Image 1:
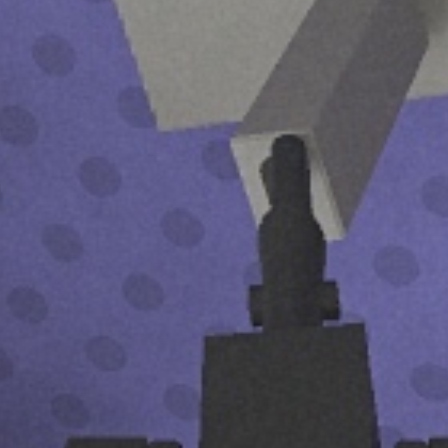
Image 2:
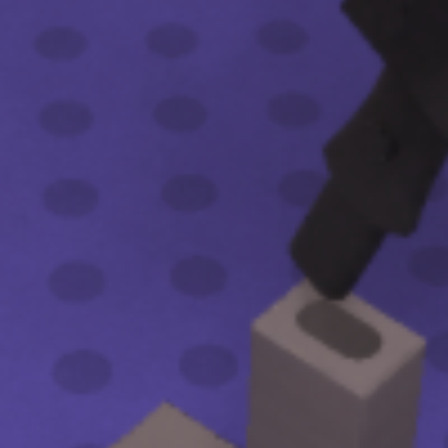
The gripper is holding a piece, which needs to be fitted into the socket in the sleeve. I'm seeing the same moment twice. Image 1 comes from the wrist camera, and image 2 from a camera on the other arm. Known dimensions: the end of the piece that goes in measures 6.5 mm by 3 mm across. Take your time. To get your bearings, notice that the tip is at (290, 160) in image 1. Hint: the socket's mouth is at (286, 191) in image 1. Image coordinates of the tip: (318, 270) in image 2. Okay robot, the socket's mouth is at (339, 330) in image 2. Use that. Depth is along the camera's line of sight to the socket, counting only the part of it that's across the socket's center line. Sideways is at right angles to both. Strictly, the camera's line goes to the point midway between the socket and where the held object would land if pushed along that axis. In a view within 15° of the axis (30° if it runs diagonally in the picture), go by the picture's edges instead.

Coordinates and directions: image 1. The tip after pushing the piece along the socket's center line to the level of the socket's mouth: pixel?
(297, 148)
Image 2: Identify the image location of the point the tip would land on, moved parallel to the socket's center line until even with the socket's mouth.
(316, 289)
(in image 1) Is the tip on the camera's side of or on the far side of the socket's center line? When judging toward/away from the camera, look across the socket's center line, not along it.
Camera's side
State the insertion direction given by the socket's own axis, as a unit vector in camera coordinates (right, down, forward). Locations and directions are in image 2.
[-0.09, 0.70, 0.71]
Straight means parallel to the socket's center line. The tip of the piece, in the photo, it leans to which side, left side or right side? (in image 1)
left
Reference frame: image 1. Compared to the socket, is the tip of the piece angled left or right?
Left.
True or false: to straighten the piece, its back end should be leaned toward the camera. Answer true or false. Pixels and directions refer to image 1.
true
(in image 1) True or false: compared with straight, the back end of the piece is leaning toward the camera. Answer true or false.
false
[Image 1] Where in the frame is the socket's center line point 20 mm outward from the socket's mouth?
(216, 326)
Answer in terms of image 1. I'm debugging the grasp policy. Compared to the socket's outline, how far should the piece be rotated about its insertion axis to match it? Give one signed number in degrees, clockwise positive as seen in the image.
-11.5°
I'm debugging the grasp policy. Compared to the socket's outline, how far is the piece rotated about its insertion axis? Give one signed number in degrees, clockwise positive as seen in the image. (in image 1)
11.5°
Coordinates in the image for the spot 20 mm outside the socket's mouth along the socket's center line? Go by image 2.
(354, 137)
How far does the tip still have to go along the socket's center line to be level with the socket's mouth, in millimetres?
2.0 mm
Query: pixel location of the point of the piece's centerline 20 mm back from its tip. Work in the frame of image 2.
(426, 97)
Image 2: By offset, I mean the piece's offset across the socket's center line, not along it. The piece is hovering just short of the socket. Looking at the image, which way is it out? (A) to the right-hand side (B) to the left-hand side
B
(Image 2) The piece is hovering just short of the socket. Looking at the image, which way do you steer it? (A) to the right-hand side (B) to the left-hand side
A
